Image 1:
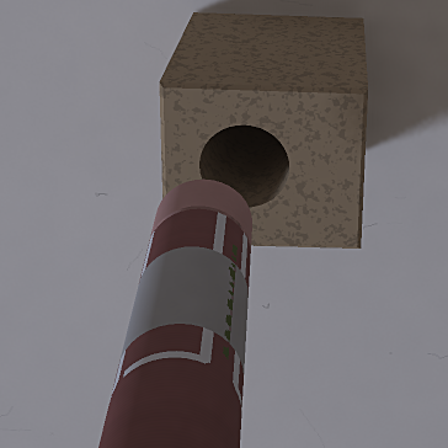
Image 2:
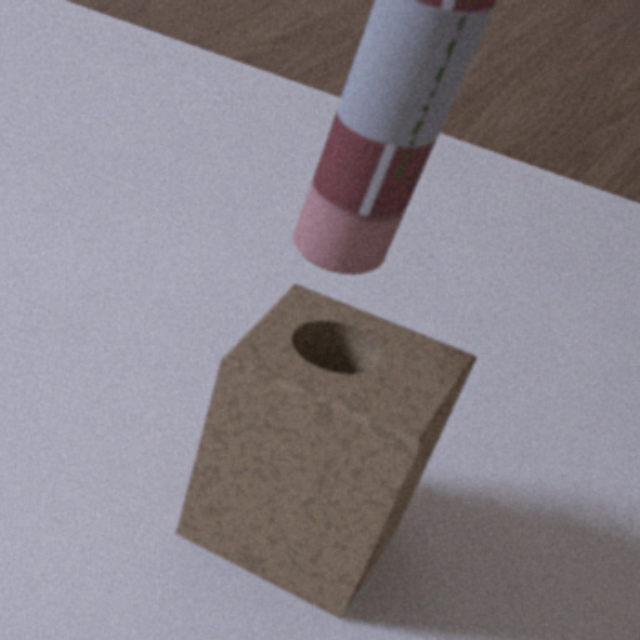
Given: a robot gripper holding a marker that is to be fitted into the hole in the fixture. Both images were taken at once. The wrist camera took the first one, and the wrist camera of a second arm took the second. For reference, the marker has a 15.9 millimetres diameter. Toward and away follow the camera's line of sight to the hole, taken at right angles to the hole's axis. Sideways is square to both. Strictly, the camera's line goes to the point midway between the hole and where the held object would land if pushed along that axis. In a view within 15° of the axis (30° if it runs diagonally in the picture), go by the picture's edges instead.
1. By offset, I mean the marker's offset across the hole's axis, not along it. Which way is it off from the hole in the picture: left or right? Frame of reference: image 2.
Left
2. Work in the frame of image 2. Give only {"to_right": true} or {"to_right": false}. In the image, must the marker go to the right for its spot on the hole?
{"to_right": true}
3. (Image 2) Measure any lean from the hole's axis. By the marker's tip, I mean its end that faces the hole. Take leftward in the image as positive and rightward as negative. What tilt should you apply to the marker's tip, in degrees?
-3°
